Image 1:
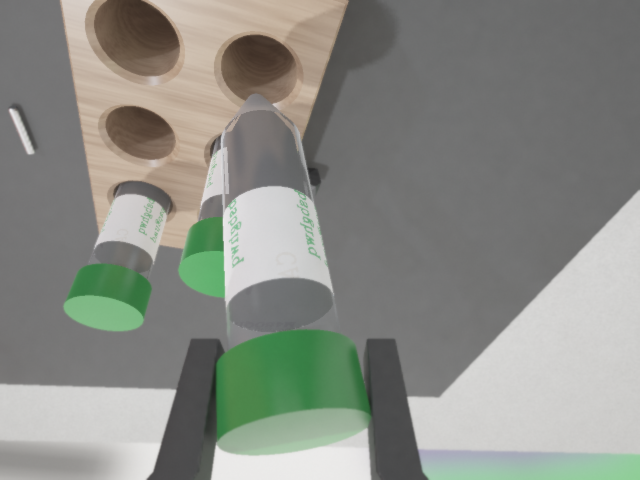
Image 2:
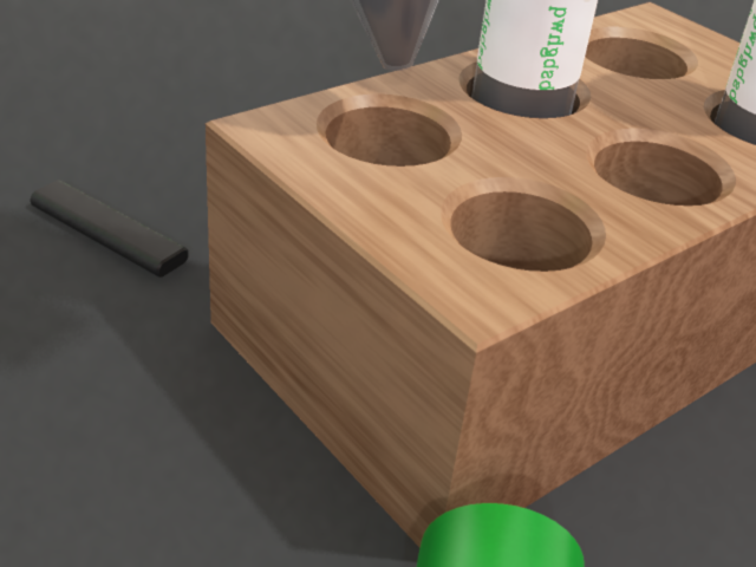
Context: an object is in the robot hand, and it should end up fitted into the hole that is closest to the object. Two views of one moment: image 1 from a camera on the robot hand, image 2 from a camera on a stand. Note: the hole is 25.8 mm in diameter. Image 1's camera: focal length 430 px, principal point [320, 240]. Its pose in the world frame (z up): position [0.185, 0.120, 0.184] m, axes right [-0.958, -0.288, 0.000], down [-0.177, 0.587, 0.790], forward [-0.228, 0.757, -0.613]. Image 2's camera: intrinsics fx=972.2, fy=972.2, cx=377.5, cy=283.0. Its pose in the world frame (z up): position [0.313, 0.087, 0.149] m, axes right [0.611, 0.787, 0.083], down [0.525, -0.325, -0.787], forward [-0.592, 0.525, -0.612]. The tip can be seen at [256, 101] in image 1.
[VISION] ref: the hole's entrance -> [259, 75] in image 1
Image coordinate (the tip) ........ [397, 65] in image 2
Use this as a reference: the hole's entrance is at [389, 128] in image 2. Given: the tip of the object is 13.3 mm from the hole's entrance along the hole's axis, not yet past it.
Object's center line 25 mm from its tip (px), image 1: [262, 153]
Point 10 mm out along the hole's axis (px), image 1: [256, 92]
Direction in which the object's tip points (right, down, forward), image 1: [-0.16, -0.78, 0.60]
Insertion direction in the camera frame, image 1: [0.00, -0.79, 0.61]
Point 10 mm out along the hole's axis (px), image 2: [393, 83]
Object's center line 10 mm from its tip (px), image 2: [395, 15]
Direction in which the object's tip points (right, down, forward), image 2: [0.04, 0.85, 0.53]
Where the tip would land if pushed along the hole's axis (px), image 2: [391, 126]
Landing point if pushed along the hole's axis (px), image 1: [259, 78]

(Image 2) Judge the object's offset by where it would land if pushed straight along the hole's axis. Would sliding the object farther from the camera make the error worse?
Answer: Yes

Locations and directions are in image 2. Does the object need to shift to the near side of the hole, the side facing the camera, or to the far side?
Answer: near

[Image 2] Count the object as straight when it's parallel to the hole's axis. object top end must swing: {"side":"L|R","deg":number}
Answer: {"side":"R","deg":7.6}

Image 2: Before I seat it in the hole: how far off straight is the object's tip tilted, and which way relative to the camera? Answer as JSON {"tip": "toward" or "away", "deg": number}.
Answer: {"tip": "toward", "deg": 5.2}

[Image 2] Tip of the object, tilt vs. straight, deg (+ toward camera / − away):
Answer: 5.2°
